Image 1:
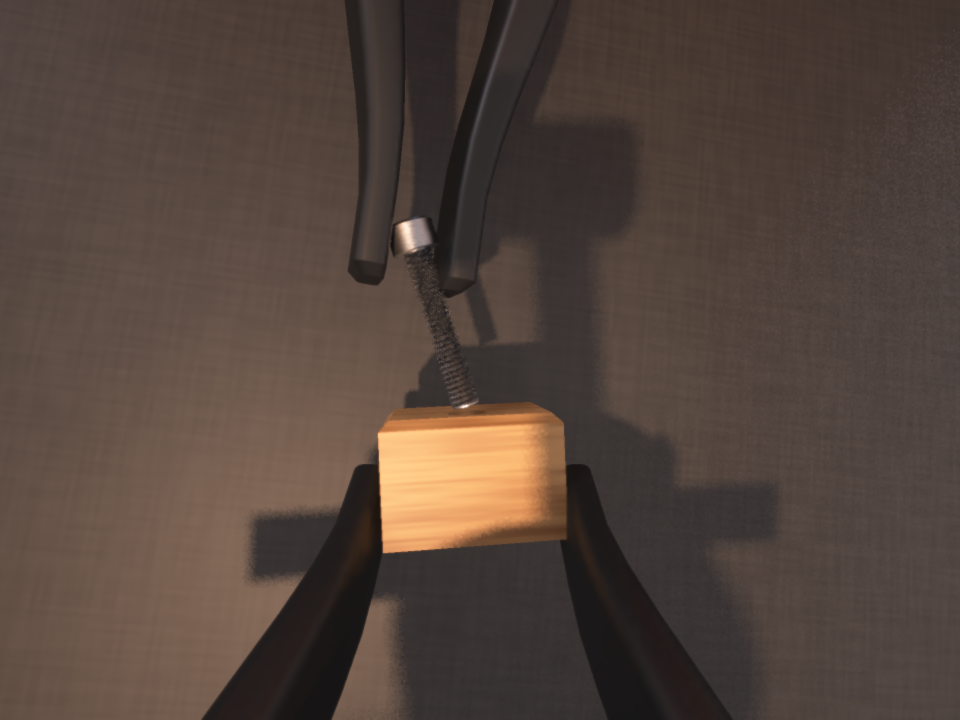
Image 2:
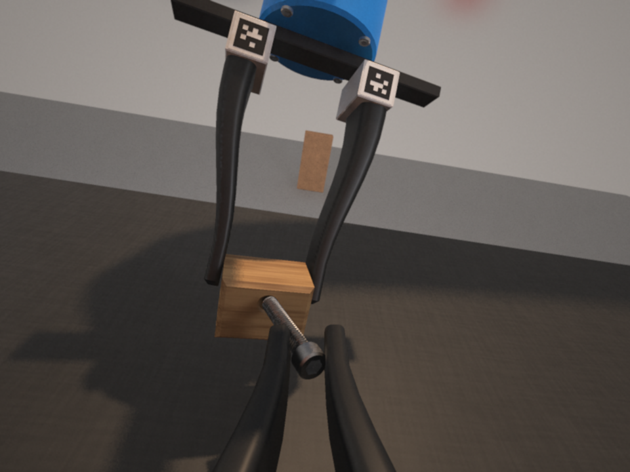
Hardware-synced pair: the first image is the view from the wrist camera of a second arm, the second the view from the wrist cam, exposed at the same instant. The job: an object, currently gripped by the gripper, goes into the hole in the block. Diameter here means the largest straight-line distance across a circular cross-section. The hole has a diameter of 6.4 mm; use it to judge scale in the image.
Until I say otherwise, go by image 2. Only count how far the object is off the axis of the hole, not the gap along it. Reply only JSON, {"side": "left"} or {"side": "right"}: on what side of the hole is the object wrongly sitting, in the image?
{"side": "right"}
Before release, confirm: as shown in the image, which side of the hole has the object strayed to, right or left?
Right
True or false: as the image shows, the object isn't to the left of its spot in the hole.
True
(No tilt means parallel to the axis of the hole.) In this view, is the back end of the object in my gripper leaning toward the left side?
No
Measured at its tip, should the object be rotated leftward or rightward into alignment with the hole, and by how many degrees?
Rightward, 16°
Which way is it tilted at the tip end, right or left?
left
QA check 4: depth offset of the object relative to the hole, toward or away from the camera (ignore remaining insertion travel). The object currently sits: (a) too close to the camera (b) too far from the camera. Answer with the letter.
a
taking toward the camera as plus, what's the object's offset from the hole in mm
+1.5 mm
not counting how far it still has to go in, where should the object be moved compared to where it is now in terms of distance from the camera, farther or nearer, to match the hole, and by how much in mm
farther, 1.5 mm
